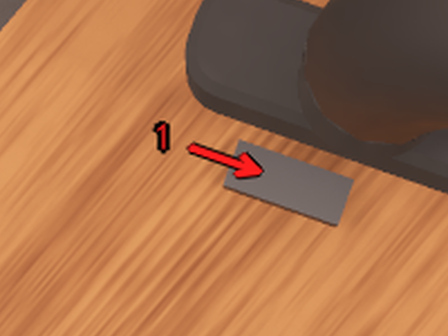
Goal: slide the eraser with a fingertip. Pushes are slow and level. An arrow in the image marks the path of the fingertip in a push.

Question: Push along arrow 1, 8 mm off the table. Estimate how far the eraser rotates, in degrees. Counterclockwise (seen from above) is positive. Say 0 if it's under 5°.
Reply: 0
